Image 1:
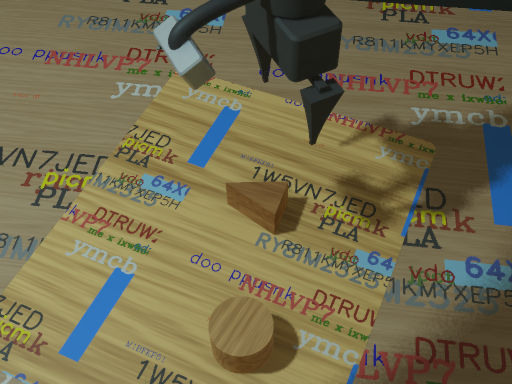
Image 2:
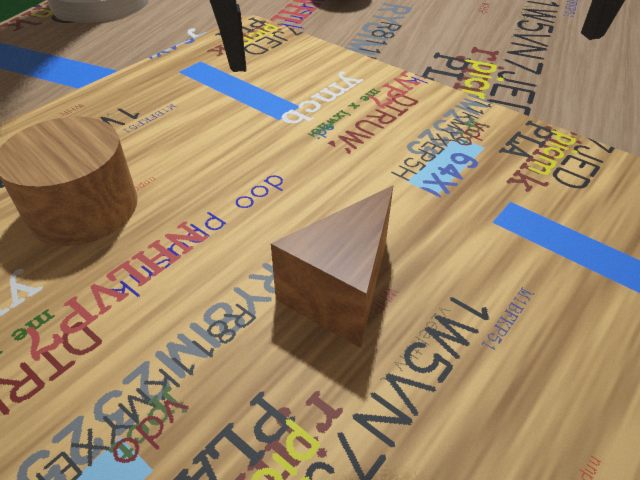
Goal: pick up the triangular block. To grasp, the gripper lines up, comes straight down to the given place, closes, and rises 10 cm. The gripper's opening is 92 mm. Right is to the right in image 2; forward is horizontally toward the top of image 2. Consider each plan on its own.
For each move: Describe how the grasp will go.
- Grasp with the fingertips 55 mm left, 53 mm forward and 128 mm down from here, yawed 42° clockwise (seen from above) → A finger hits the triangular block on the way in.
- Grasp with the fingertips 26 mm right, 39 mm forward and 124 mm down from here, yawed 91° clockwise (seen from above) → The fingers miss it, and close on air.
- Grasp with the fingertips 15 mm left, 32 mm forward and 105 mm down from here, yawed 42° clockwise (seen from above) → It's held firmly, and lifts cleanly.
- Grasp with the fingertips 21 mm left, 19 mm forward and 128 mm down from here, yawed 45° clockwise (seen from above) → It's held firmly, and lifts cleanly.
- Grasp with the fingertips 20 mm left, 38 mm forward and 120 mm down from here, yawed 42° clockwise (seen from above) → It's held firmly, and lifts cleanly.
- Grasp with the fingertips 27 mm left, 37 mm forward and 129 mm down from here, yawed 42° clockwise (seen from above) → It's held firmly, and lifts cleanly.
